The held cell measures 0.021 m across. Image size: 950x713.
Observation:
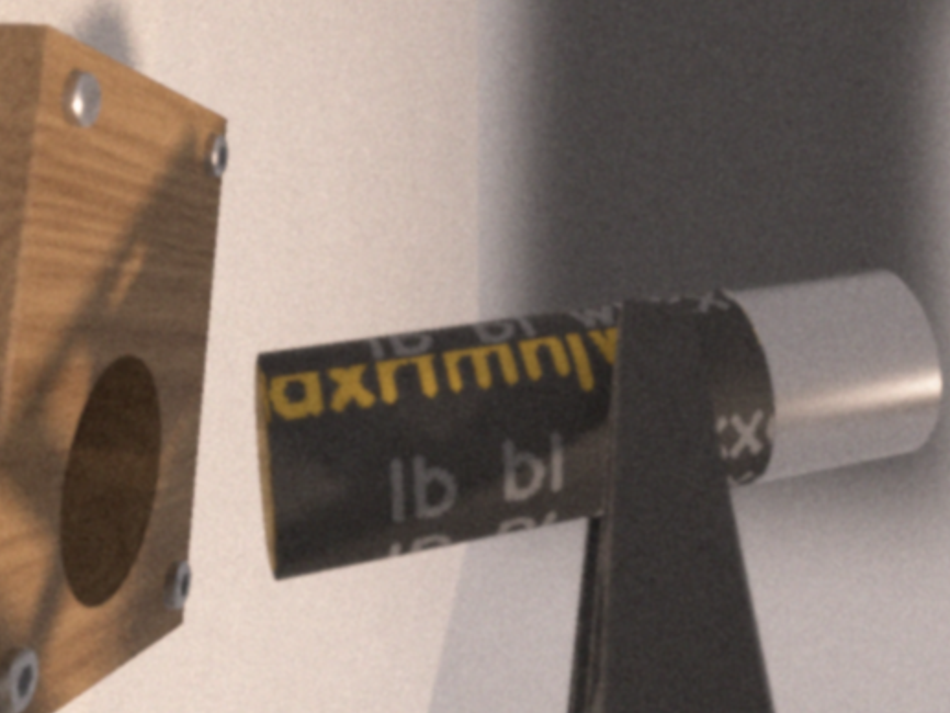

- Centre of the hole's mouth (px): [115, 477]
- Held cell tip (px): [262, 465]
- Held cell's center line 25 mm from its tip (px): [516, 421]
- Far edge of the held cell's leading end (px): [258, 471]
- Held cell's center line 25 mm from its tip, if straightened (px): [525, 468]
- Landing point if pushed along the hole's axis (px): [106, 462]

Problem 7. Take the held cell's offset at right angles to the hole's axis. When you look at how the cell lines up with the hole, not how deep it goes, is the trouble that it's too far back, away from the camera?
No

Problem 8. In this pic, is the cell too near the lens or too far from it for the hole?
Too near

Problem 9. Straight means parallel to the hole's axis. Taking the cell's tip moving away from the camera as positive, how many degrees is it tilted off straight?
-18.2°

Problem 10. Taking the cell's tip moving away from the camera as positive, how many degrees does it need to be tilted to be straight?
18.2°

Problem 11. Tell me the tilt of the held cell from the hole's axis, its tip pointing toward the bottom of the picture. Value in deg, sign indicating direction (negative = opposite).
10.6

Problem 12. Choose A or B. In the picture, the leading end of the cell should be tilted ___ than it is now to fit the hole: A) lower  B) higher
B
